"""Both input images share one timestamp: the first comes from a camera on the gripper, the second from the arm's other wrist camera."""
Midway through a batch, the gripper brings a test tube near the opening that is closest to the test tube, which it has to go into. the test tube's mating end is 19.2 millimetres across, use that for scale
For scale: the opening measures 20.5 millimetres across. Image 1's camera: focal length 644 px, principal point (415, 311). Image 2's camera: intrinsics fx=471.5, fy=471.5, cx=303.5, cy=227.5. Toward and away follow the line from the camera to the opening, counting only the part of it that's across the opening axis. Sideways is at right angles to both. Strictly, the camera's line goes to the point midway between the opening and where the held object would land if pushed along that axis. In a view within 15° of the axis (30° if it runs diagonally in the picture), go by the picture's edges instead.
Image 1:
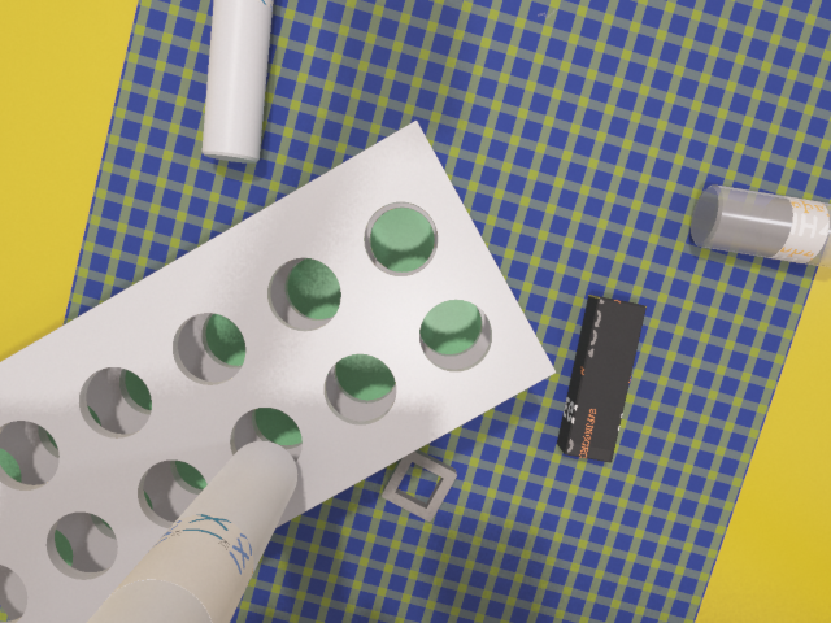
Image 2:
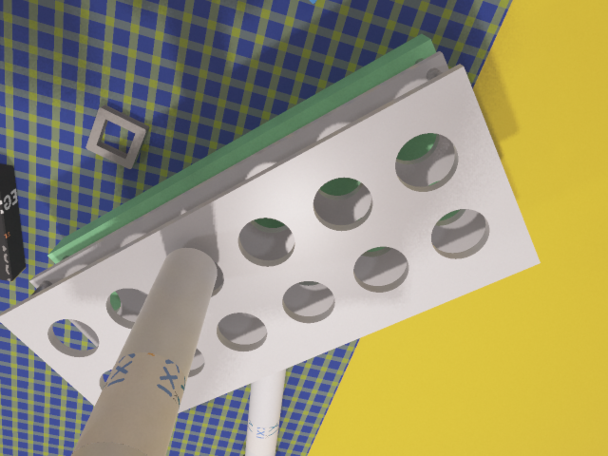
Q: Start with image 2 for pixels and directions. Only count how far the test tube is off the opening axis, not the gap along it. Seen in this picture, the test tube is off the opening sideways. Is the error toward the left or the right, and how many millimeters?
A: Toward the left, 3 mm
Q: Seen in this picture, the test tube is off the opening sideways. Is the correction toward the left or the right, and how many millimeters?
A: Toward the right, 3 mm
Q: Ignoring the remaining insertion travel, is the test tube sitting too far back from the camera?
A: No.
